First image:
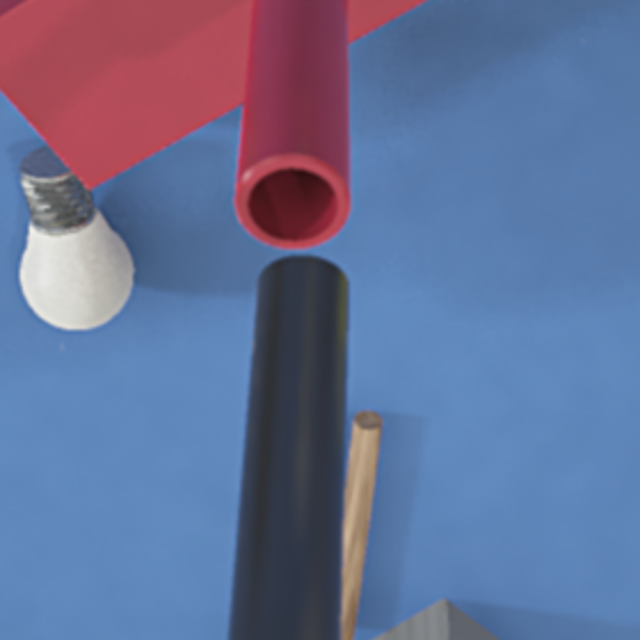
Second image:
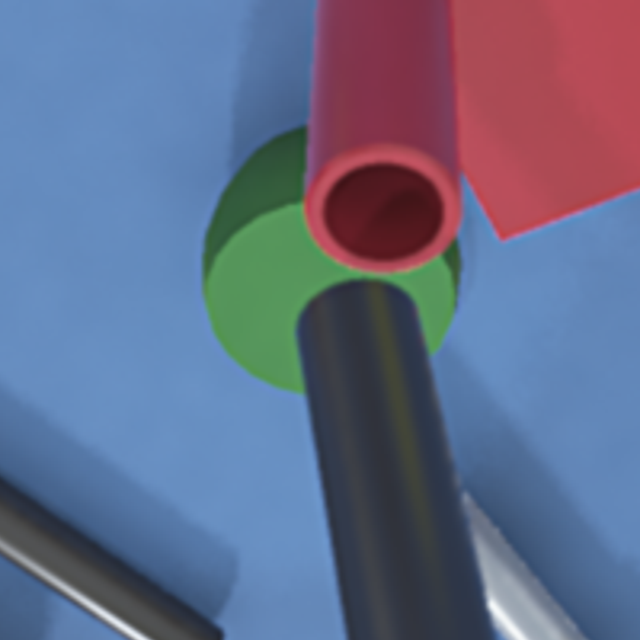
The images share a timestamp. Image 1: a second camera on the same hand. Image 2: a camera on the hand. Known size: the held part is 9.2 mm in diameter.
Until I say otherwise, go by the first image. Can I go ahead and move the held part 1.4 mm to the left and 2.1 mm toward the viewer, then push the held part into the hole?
Not yet. That move goes the wrong way. Tilt the held part's rear end 9 degrees toward the viewer, pivoting on its tip. Move the held part 1.4 mm to the left and 2.1 mm away from the viewer. Then guide it straight in.
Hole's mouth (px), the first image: (292, 205)
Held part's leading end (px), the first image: (303, 287)
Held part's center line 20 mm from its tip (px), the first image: (294, 451)
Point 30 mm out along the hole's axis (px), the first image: (285, 393)
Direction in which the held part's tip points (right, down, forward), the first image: [0.05, -0.70, 0.71]
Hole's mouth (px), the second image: (383, 212)
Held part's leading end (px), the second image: (357, 326)
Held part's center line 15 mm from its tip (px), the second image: (387, 471)
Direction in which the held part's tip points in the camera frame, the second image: [-0.21, -0.57, 0.79]
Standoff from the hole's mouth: 16.7 mm
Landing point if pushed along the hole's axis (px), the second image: (360, 195)
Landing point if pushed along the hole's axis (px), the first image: (306, 189)
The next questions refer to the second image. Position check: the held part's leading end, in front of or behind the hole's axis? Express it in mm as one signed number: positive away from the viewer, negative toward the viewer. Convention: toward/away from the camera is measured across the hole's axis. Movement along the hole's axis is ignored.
-1.7
